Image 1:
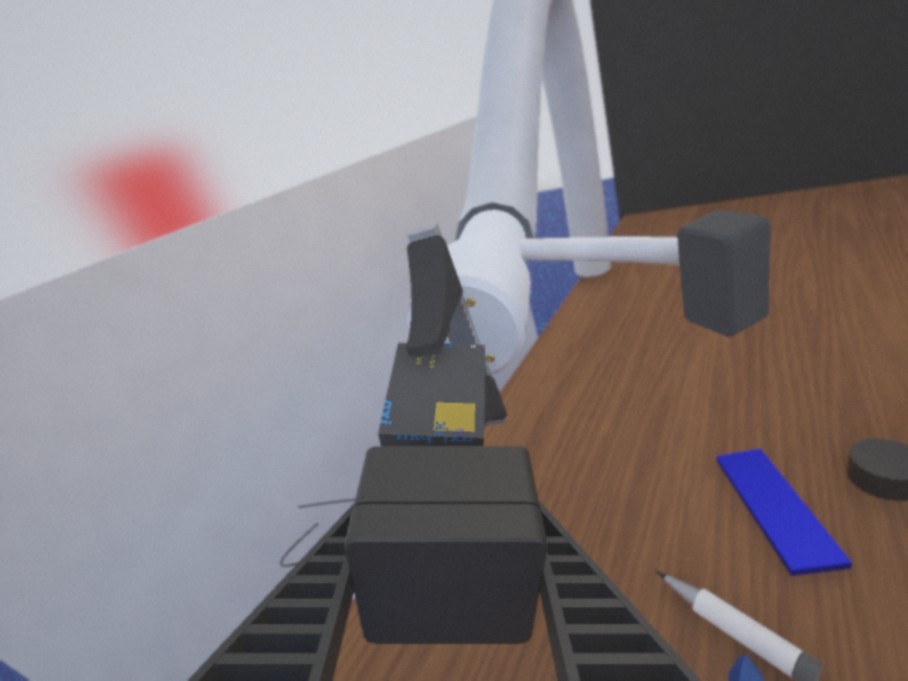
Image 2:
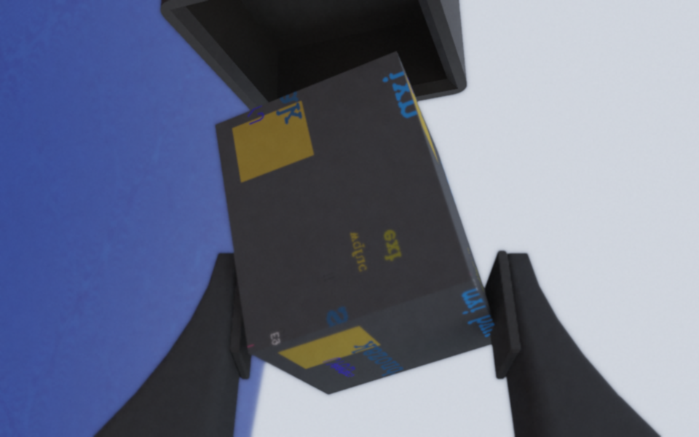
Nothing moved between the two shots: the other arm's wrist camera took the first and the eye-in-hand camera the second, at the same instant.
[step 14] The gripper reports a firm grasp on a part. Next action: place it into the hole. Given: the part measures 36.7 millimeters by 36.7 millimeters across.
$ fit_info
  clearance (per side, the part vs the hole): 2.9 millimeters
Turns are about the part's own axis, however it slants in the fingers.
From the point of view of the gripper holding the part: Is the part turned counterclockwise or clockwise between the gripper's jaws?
Counterclockwise

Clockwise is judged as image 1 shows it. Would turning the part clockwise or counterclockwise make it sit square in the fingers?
Counterclockwise

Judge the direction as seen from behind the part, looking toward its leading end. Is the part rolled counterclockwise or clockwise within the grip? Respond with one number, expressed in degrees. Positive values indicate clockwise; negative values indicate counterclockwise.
-19
